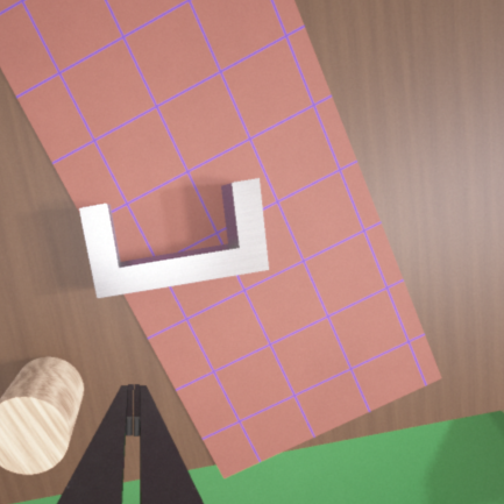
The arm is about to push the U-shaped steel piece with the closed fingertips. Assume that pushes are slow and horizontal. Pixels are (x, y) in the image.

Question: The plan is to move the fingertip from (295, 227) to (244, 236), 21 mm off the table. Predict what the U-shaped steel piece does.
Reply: It slides along with almost no turn.
